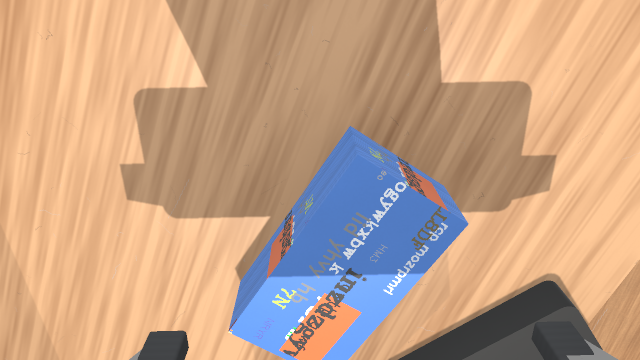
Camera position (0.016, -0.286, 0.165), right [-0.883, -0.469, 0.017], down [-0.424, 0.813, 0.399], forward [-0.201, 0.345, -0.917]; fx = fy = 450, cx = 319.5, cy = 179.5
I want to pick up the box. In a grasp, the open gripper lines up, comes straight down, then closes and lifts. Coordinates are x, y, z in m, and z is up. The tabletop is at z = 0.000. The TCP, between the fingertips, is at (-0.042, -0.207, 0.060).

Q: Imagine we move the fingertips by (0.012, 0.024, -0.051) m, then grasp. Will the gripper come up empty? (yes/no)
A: no
